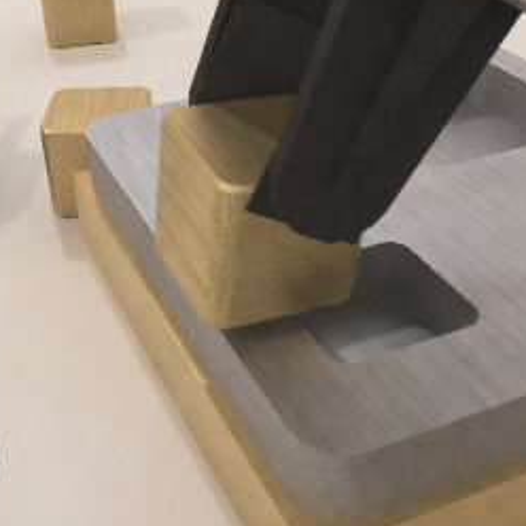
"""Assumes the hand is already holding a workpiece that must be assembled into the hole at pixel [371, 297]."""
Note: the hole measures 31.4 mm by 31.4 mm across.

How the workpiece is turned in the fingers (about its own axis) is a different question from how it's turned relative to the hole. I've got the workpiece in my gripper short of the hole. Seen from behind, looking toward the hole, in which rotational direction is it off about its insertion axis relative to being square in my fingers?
Counter-clockwise

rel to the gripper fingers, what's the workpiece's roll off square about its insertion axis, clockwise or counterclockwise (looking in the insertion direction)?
counterclockwise

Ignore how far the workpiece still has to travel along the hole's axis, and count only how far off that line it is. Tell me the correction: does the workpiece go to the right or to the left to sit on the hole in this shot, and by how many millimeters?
To the right, 23 millimeters

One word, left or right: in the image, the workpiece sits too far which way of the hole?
left

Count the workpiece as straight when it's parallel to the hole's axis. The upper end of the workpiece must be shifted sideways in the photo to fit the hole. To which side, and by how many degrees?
Left, 7°

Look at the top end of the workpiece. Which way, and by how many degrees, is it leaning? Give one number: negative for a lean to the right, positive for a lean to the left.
-7°

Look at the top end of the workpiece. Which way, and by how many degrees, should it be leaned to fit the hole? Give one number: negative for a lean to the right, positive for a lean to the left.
+7°

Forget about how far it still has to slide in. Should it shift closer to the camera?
Yes

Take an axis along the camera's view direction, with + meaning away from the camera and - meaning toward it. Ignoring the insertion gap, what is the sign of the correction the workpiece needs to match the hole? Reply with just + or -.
-
